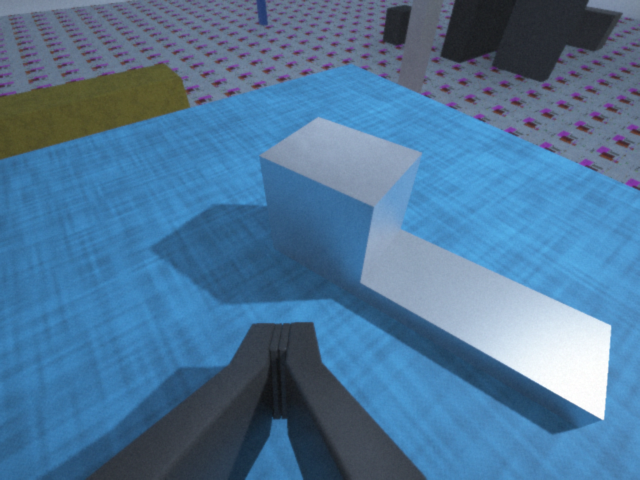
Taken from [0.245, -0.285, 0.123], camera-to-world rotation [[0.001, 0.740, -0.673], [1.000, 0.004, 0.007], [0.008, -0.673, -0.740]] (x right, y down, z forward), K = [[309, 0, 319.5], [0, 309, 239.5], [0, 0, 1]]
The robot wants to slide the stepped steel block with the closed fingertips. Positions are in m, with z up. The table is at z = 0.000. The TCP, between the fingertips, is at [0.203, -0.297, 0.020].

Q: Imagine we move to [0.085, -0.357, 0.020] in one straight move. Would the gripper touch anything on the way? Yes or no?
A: No

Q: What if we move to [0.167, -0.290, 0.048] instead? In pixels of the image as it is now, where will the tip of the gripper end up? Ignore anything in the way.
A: [304, 220]

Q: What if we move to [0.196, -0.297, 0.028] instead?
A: [283, 322]

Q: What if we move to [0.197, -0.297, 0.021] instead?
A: [285, 335]

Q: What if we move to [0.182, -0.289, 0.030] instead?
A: [309, 285]

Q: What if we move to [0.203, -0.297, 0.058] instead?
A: [271, 292]

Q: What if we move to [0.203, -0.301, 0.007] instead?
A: [275, 368]
